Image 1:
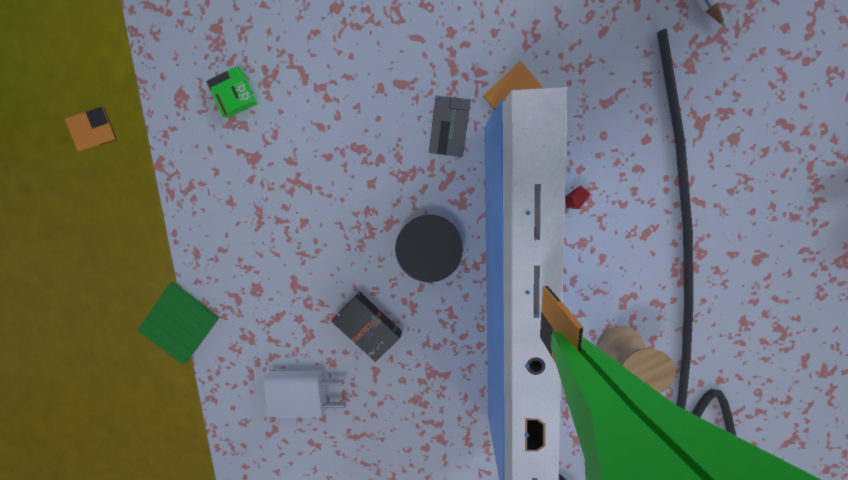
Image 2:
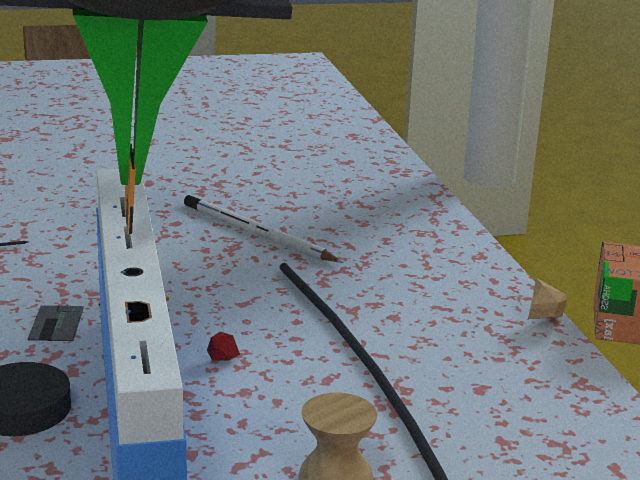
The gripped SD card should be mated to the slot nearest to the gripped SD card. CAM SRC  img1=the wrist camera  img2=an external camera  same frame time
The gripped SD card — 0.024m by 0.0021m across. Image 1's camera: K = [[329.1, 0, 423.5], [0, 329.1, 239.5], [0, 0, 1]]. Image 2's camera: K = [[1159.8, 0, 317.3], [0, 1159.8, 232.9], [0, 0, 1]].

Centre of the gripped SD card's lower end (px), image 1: (543, 311)
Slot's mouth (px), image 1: (536, 292)
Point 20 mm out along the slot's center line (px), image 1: (550, 307)
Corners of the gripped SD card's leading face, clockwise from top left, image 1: (542, 285), (547, 285), (544, 336), (539, 336)
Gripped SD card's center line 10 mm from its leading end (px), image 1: (552, 324)
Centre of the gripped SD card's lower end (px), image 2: (128, 219)
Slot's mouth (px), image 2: (128, 237)
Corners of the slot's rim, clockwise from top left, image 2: (123, 226), (129, 226), (132, 248), (126, 248)
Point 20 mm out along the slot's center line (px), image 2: (126, 196)
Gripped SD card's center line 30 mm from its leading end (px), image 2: (131, 160)
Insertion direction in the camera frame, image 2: [-0.04, 0.91, 0.40]
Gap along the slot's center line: 11 mm
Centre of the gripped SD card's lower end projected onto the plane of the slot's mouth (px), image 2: (128, 242)
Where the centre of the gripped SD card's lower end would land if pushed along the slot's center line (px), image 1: (536, 303)

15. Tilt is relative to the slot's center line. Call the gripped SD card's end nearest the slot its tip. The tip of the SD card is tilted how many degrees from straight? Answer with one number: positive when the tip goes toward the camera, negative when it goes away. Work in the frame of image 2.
-7.8°

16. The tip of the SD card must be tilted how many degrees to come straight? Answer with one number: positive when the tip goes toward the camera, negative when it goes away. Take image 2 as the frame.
+7.8°

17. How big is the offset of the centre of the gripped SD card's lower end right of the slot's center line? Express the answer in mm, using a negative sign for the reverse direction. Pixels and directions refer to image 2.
0

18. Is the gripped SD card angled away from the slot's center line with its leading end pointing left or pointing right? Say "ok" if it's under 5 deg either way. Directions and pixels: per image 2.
ok

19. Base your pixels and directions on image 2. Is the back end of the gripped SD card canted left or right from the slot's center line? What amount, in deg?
Right, 3.8 deg

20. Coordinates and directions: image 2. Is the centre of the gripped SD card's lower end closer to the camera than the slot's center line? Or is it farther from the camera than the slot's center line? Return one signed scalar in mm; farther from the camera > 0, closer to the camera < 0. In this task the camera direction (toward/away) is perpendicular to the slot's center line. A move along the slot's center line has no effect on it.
-5

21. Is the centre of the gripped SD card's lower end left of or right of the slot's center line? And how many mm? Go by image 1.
0 mm
